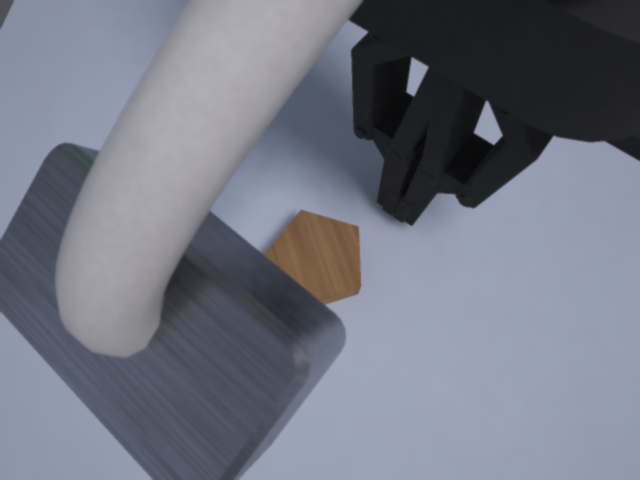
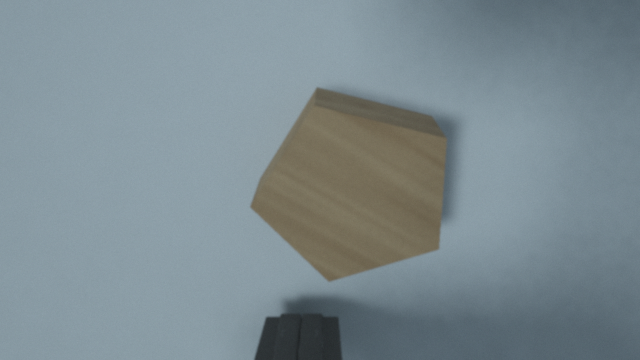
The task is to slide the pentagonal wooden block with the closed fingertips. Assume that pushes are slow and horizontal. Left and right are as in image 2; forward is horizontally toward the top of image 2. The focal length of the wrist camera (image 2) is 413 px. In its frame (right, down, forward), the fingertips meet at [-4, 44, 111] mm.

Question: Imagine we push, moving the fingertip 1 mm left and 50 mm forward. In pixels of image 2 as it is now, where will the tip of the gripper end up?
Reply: [295, 175]

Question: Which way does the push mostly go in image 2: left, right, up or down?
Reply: up

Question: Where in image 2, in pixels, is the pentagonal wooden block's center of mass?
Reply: [353, 186]

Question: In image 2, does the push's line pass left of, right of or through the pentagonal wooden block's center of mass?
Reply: Left of it

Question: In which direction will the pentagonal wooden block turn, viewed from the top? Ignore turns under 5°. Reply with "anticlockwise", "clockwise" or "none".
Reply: clockwise

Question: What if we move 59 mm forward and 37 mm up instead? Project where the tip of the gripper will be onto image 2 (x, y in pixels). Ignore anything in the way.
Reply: [274, 243]
